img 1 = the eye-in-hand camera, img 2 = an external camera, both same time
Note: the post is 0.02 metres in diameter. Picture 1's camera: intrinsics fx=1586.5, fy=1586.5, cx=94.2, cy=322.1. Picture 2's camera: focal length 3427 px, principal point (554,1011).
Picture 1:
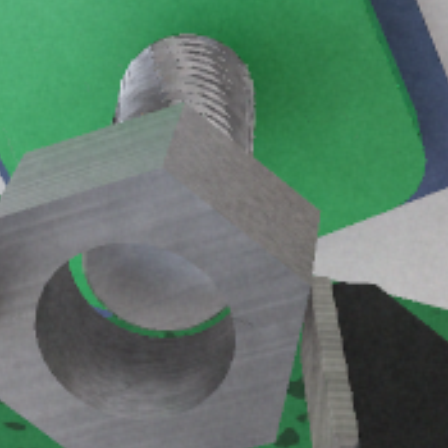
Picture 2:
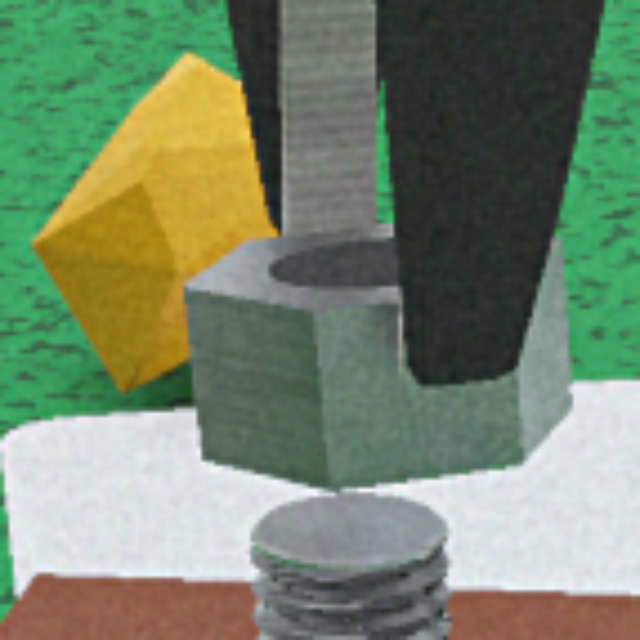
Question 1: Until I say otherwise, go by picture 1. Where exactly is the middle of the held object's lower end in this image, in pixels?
(158,256)
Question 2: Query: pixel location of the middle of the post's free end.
(163,261)
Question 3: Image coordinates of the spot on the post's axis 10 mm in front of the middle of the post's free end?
(157,301)
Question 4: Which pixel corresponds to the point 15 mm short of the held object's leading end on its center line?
(137,324)
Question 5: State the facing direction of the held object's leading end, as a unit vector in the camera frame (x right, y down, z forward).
[0.18, -0.49, 0.85]
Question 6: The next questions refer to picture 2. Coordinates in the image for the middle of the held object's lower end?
(389,437)
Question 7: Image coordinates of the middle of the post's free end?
(348,525)
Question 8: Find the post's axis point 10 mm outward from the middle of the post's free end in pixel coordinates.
(344,426)
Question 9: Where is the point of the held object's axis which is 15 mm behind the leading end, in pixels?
(376,283)
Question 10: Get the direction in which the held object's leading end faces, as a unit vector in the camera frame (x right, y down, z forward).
[0.06, 0.90, 0.43]
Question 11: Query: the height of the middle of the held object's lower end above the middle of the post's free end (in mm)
8 mm
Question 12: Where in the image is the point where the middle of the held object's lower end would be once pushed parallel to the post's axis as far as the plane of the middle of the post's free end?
(392,517)
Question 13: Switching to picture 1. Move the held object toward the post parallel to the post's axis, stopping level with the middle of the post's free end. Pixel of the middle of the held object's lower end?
(163,225)
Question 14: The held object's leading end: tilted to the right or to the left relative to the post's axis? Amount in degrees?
Right, 4°
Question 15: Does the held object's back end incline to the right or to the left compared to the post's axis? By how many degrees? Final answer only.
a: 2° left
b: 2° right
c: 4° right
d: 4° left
d
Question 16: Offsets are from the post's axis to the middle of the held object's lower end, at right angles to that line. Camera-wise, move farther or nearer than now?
Farther
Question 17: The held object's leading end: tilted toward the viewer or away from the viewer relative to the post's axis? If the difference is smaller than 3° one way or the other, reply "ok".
ok
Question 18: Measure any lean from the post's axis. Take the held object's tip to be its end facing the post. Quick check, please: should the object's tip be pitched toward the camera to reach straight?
No
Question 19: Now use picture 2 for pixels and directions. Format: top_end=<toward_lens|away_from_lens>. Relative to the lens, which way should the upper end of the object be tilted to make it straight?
top_end=toward_lens
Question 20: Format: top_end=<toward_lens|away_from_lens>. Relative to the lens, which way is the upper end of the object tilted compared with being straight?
top_end=away_from_lens
